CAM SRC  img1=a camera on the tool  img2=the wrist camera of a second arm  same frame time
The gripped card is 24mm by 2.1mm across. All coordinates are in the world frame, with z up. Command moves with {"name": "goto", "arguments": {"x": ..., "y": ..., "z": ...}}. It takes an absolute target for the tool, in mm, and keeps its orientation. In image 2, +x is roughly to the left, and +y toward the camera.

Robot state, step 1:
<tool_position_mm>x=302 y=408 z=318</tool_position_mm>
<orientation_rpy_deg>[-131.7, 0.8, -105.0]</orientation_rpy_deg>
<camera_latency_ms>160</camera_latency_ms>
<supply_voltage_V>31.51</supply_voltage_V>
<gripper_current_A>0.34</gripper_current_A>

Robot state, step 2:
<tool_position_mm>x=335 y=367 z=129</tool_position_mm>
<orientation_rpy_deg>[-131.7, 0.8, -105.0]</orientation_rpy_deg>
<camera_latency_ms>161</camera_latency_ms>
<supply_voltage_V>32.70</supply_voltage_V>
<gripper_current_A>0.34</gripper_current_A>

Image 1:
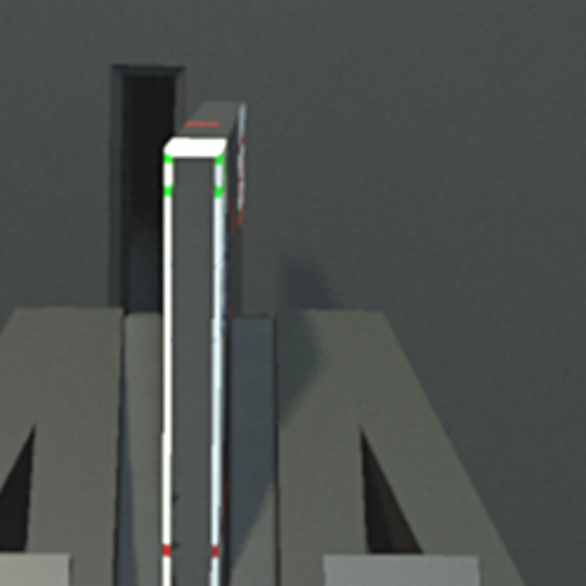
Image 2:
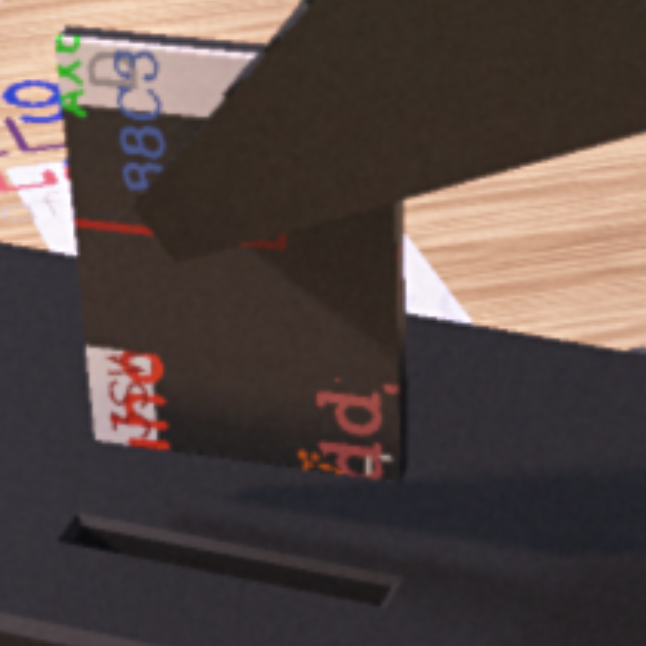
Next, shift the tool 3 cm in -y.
{"name": "goto", "arguments": {"x": 335, "y": 337, "z": 129}}
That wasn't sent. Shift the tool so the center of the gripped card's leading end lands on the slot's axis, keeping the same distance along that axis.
{"name": "goto", "arguments": {"x": 336, "y": 371, "z": 129}}
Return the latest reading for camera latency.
161 ms
